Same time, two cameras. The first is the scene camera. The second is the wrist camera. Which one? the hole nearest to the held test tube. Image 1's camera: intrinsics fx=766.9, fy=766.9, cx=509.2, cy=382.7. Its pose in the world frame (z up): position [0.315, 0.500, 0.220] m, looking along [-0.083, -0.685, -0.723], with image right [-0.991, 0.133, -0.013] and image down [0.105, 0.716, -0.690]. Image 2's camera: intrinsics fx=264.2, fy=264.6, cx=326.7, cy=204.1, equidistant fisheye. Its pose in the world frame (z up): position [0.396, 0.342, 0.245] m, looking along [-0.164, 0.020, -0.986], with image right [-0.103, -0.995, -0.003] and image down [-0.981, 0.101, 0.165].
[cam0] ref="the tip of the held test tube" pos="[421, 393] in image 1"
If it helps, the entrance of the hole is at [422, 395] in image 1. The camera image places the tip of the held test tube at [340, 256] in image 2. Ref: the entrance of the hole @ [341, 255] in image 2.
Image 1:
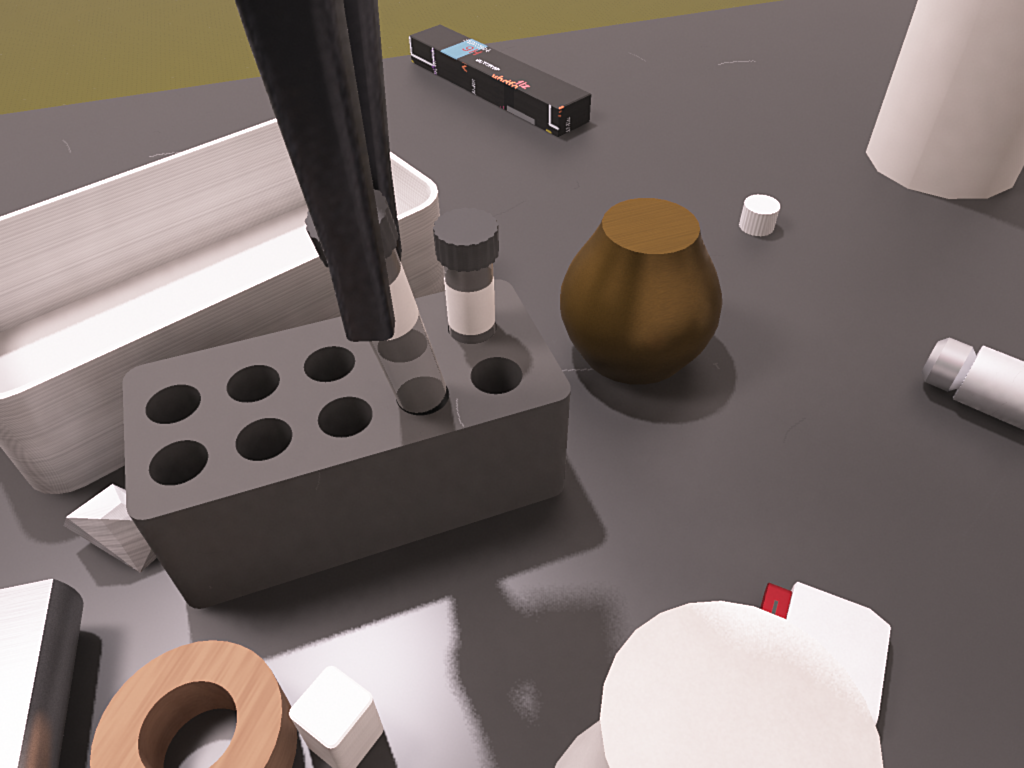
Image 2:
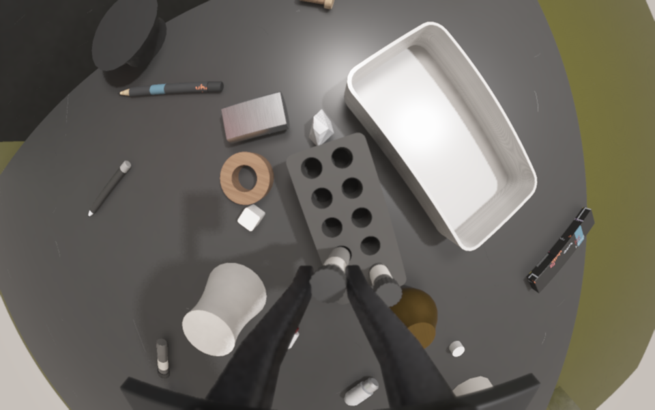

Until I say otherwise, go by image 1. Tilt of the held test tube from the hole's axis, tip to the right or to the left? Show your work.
Tip at [421, 393]
20 mm back along its center line: [404, 352]
If it were straight, that would be at [415, 344]
The difference has a component of 11.3 px to the left
At about 3.6 px/mm, that's 11.3 / 3.6 = 3.1 mm
Its rear end leans asin(3.1 / 20) = 9° that way, so its tip points to the right
Final answer: right
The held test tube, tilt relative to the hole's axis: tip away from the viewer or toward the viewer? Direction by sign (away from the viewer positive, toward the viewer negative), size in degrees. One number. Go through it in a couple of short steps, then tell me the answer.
Tip at [421, 393]
20 mm back along its center line: [404, 352]
If it were straight, that would be at [415, 344]
The difference has a component of 5.6 px toward the viewer
At about 2.45 px/mm, that's 5.6 / 2.45 = 2.3 mm
Its rear end leans asin(2.3 / 20) = 7° that way, so its tip points away from the viewer
Final answer: 7
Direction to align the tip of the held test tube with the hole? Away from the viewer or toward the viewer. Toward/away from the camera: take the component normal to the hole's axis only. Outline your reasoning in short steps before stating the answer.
Image 1: tip at [421, 393], hole at [422, 395]
Image 2: tip at [340, 256], hole at [341, 255]
Let g be the gap along the axis, d the offset away from image 1's camera, and s the offset to the right in image 1
s ≈ -0.1 mm
In image 1 it looks 0.7 mm out along the axis: 0.69 g + 0.73 d = 0.7
In image 2 it looks -1.3 mm across the axis (right is positive): 1.0 d = -1.3
Solving: g = 2.4 mm, d = -1.3 mm
Final answer: away
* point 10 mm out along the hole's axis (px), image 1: [419, 372]
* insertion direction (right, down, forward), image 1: [0.01, 0.69, 0.72]
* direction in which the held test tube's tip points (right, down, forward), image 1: [0.15, 0.57, 0.81]
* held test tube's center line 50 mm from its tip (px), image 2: [332, 274]
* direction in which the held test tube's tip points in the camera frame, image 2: [0.14, -0.03, 0.99]
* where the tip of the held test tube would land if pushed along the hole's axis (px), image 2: [339, 255]
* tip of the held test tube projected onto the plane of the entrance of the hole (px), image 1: [422, 398]
